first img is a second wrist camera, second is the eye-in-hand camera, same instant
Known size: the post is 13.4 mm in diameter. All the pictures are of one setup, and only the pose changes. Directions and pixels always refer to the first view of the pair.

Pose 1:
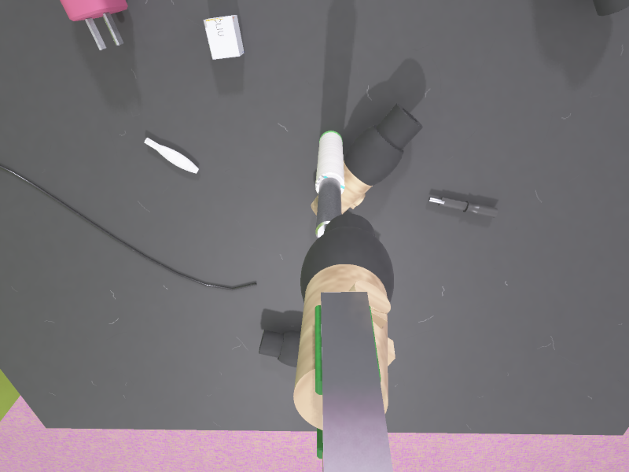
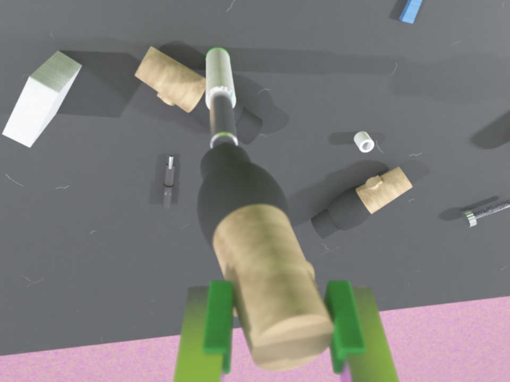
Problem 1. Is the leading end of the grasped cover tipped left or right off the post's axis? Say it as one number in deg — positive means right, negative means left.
3
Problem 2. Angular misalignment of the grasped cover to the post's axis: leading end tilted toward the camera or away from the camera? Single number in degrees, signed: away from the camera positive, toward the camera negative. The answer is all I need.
9
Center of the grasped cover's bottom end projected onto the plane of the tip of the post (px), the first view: (348, 233)

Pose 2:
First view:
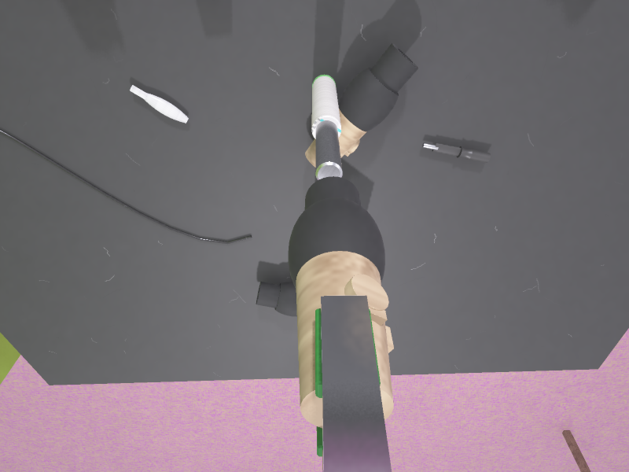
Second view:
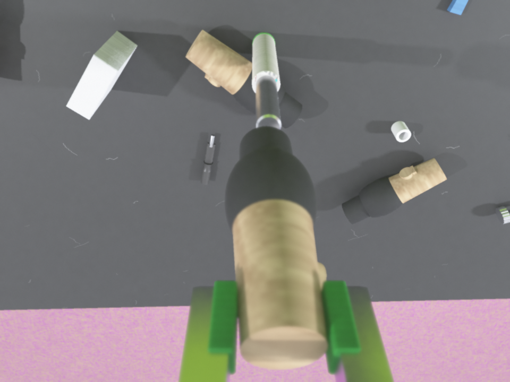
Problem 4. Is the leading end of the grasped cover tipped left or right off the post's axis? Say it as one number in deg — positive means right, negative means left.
0
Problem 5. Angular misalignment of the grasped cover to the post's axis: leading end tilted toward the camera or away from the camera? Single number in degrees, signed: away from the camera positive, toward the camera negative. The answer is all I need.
2
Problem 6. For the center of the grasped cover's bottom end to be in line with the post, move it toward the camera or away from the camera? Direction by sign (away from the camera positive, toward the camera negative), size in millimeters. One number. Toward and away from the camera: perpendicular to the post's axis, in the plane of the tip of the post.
-2.2
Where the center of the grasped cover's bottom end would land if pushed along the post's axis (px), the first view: (330, 178)

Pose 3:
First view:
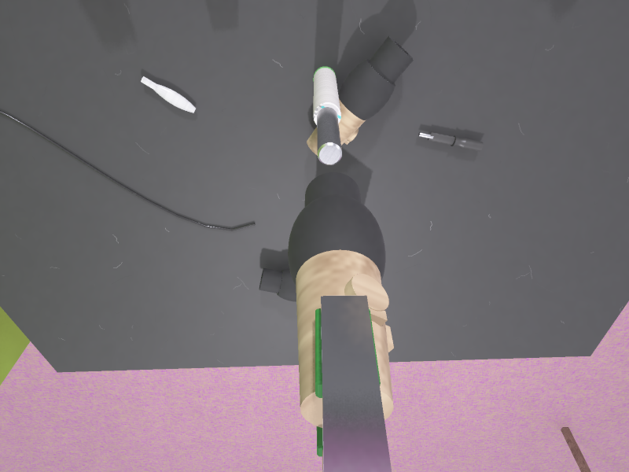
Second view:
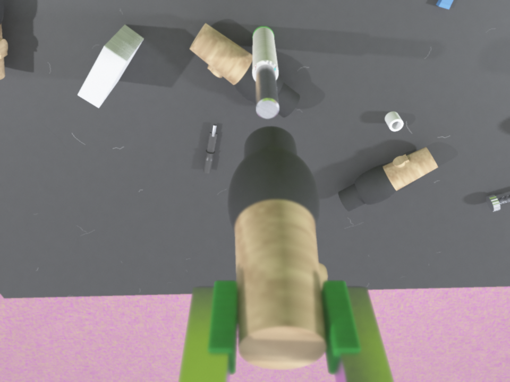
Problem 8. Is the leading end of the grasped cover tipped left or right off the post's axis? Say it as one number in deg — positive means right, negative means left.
0
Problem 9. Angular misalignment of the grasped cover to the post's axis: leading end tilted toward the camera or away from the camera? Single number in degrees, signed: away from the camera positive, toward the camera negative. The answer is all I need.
0
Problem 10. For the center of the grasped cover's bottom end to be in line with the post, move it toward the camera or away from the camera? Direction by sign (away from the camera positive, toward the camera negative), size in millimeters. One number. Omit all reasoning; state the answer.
0.0
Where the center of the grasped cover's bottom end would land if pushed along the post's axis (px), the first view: (329, 155)

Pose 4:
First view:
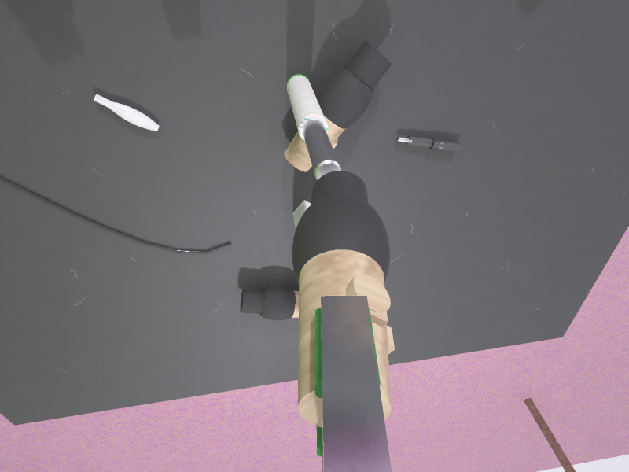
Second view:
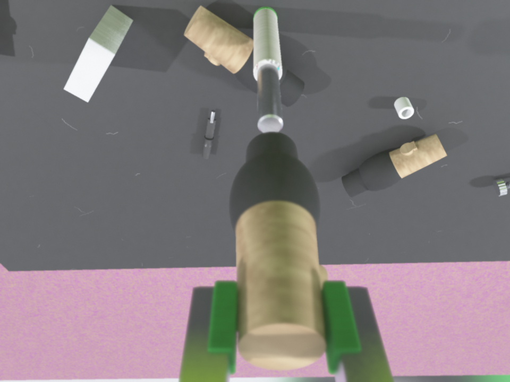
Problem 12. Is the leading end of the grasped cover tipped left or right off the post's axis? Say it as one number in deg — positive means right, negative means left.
10
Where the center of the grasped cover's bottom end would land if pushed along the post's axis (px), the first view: (331, 173)
